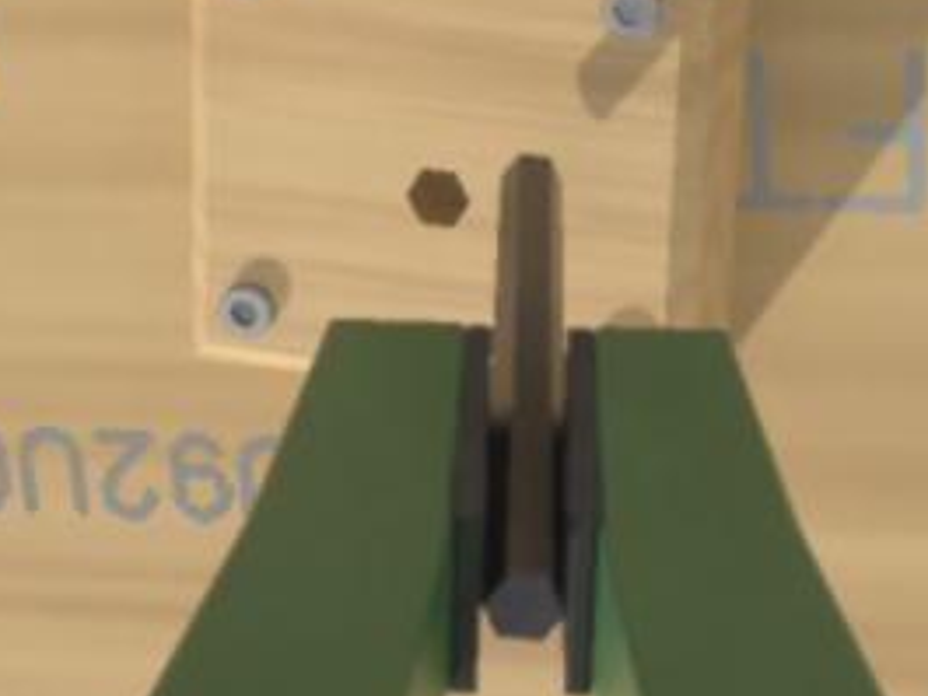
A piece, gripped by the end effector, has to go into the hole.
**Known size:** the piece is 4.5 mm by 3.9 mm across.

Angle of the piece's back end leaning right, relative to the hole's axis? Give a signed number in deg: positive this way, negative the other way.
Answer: +16
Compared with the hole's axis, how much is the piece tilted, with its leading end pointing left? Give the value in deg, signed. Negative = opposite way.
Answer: +16
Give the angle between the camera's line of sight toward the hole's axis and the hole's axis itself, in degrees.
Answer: 26°
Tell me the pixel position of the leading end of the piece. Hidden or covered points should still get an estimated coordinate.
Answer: [531, 178]
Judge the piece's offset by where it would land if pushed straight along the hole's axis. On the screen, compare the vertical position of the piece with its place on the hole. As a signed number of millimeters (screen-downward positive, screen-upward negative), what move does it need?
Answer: +3.1 mm
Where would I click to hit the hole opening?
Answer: [437, 198]
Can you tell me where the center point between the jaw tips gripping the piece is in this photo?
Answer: [526, 406]
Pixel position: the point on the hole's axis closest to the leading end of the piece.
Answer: [424, 211]
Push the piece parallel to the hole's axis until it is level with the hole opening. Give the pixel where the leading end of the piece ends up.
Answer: [543, 165]
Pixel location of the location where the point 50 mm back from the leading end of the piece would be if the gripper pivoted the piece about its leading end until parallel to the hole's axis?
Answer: [276, 446]
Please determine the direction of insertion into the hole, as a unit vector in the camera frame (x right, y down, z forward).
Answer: [0.22, -0.30, 0.93]
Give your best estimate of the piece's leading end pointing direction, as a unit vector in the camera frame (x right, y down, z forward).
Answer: [-0.06, -0.34, 0.94]
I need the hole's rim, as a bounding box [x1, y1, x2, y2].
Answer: [407, 168, 468, 227]
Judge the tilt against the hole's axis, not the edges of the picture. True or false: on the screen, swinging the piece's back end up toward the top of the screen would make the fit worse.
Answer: False
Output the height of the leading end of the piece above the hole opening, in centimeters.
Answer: 0.32 cm
